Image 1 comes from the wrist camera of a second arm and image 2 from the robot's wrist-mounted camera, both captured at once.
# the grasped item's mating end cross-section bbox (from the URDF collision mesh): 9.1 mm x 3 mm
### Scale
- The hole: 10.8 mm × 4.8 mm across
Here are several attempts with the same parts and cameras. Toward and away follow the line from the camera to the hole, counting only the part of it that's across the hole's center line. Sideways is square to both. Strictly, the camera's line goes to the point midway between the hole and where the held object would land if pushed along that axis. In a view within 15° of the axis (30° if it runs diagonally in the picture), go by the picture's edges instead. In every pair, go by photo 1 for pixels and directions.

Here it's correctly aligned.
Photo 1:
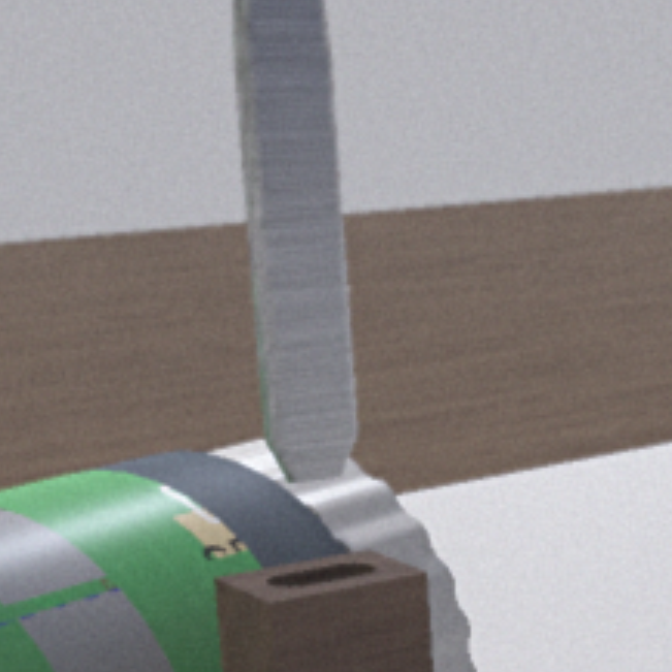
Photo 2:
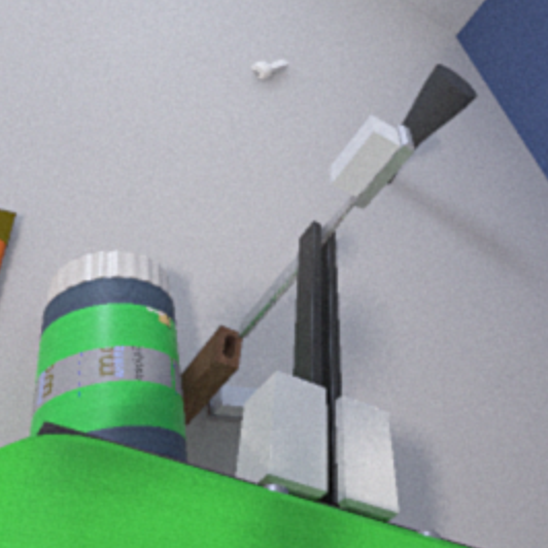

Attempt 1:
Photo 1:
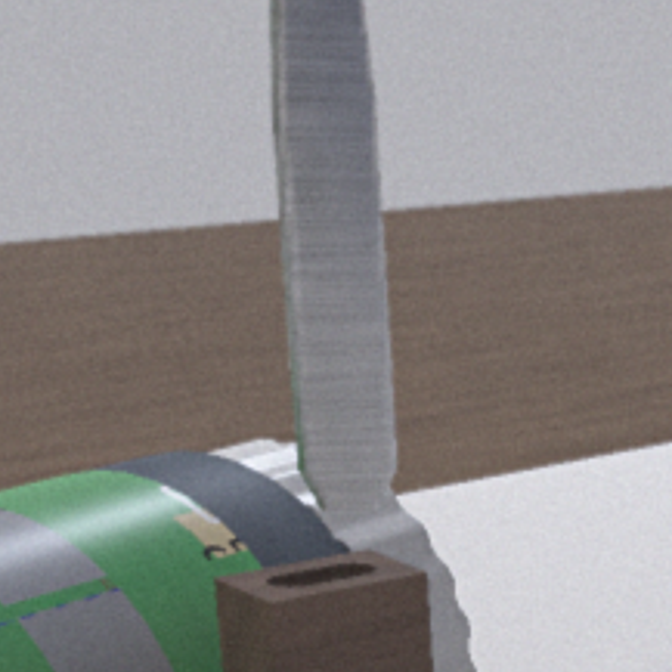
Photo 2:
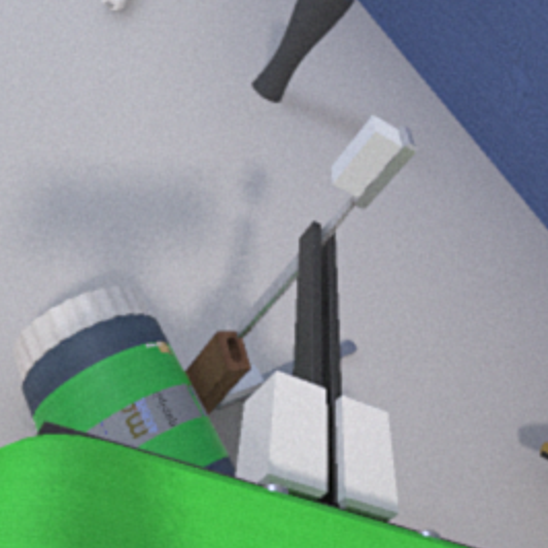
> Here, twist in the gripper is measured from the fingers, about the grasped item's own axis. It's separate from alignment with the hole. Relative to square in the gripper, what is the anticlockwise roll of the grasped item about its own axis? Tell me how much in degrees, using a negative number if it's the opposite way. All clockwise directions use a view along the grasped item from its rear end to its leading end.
0.0

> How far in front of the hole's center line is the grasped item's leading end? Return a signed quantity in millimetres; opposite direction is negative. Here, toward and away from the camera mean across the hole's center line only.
-1.7

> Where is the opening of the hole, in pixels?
[322, 574]

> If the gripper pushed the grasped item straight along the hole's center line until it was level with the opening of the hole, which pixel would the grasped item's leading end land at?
[354, 568]

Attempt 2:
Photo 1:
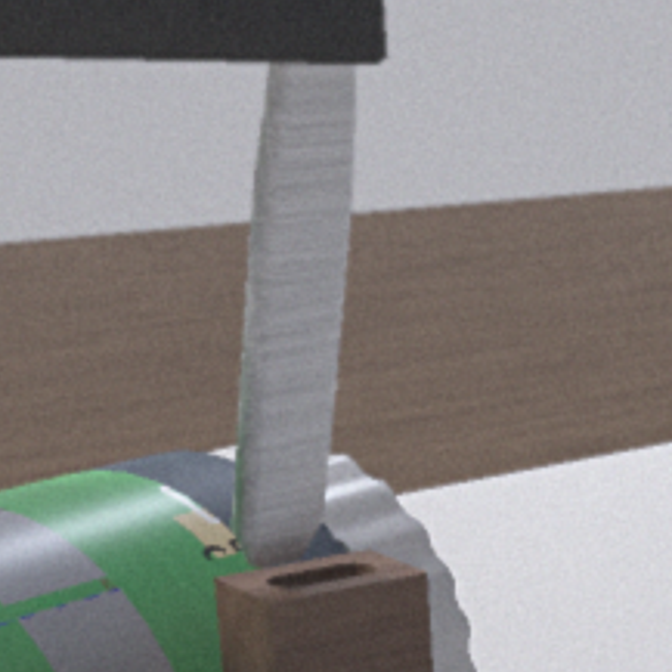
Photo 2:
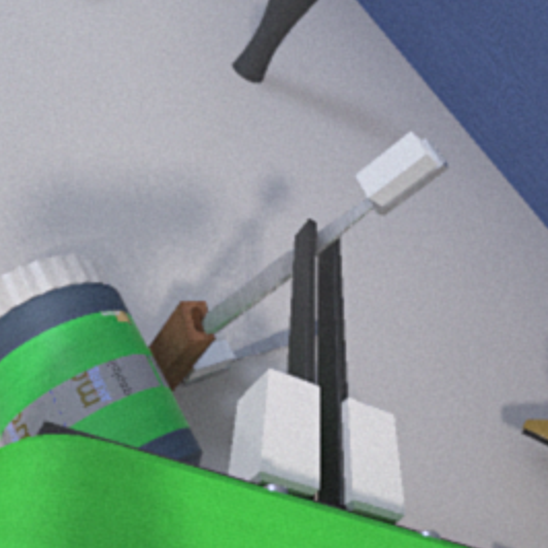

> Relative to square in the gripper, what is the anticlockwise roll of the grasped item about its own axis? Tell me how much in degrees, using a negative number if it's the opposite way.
28.7

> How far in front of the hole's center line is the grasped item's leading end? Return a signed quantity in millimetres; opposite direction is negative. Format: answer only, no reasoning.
2.9

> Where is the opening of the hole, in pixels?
[322, 574]

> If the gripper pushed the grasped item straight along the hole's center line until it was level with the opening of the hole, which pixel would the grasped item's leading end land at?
[277, 585]

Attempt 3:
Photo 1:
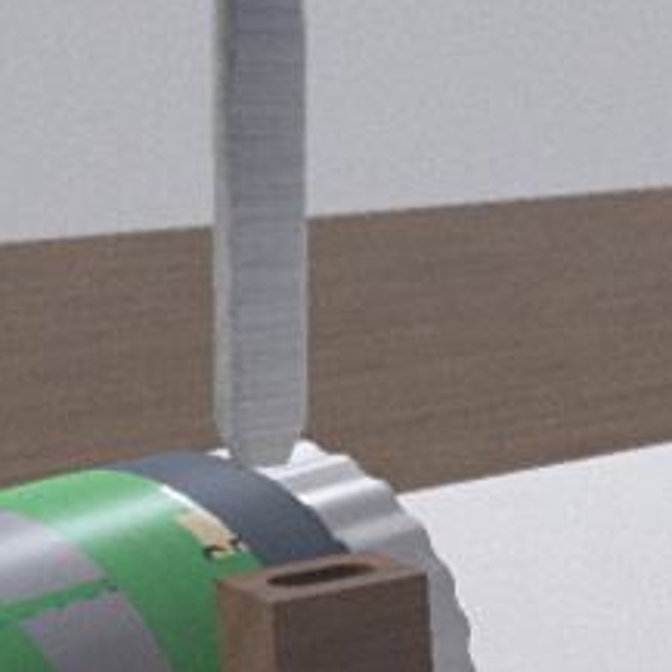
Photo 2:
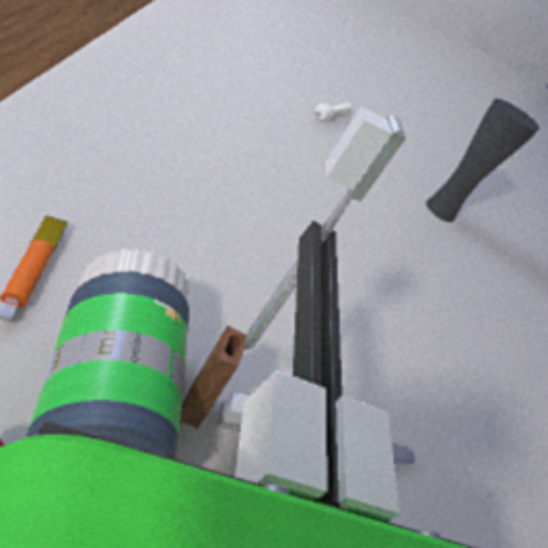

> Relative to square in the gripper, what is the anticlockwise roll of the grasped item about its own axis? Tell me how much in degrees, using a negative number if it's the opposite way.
-0.3

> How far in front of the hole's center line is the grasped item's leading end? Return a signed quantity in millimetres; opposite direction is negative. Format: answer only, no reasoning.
6.4

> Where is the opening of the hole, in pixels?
[322, 574]

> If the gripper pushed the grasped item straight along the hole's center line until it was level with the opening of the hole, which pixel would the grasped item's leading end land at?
[272, 596]
